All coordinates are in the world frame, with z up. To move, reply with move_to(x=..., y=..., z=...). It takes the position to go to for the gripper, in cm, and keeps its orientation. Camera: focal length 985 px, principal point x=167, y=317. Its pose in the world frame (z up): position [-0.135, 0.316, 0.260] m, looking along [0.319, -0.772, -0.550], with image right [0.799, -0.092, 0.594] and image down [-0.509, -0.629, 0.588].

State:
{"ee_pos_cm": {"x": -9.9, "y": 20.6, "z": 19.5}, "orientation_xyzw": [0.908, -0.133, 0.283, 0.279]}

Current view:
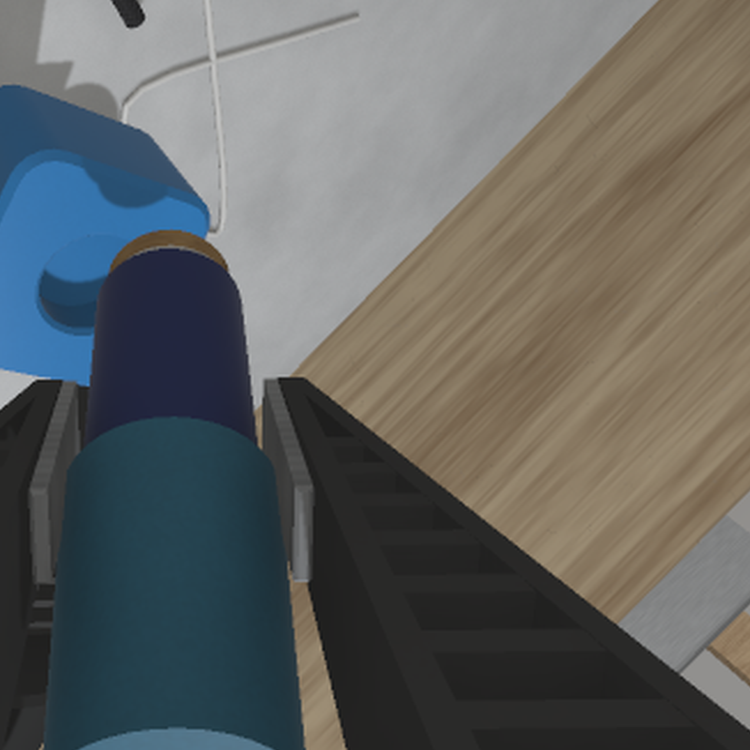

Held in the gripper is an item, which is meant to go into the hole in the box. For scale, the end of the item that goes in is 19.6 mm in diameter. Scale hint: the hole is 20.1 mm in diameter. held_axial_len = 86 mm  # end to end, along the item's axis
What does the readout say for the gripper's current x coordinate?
-9.9 cm
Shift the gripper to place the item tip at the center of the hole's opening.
move_to(x=-10.4, y=19.3, z=17.8)
